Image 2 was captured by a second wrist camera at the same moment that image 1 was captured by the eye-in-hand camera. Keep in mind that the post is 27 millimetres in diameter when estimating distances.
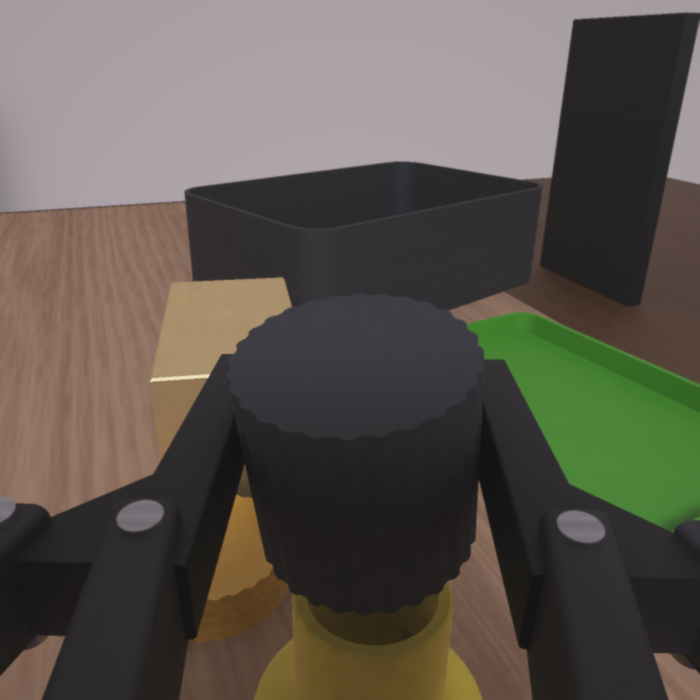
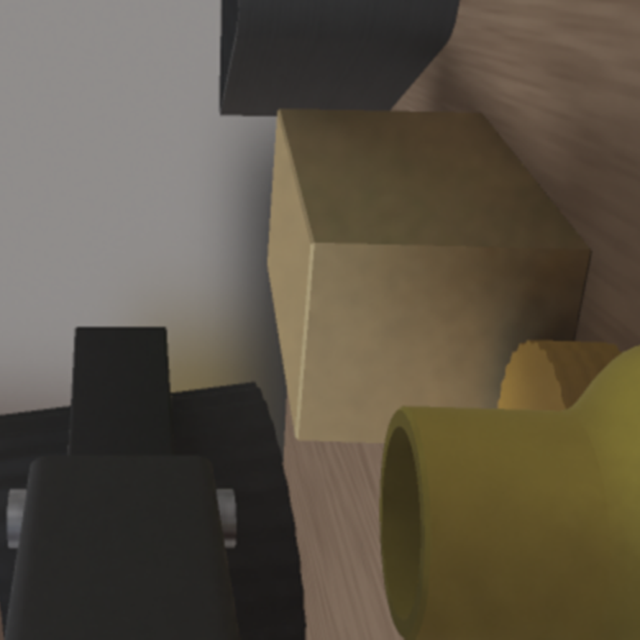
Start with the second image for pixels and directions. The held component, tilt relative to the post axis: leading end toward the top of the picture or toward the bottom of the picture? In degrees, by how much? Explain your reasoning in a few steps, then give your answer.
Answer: Leading end at (273, 522)
30 mm back along its center line: (22, 556)
If it were straight, that would be at (22, 513)
The difference has a component of 42.9 px toward the bottom of the picture
At about 8.66 px/mm, that's 42.9 / 8.66 = 5.0 mm
Its rear end leans asin(5.0 / 30) = 10° that way, so its leading end points toward the top of the picture
=> up, 10°
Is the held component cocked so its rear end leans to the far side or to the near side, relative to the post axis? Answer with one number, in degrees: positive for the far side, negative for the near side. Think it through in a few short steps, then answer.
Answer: If it were straight, the held component would be seen about 85° from end-on
It's seen about 82° from end-on
Its rear end leans 85 - 82 = 3° to the near side, so its leading end points to the far side
=> -3
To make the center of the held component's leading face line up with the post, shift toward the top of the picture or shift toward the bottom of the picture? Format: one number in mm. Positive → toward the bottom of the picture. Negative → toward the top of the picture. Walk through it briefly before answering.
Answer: Leading end at (273, 522), post at (399, 521)
Gap along the axis ≈ 14.7 mm
Pushed straight on, it lands at (398, 527)
Its miss has a component of 6.6 px toward the bottom of the picture
Scale that way ≈ 8.74 px/mm
Offset = 6.6 / 8.74 = 0.8 mm
=> -0.8
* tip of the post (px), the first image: (372, 590)
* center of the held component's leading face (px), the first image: (367, 520)
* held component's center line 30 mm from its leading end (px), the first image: (355, 364)
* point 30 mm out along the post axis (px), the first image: (377, 438)
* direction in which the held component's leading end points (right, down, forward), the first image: [0.07, 0.83, 0.55]
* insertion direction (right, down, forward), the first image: [-0.01, 0.91, 0.42]
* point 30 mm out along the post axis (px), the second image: (144, 511)
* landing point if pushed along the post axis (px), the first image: (365, 590)
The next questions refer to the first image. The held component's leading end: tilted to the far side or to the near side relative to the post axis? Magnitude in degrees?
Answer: far side, 9°
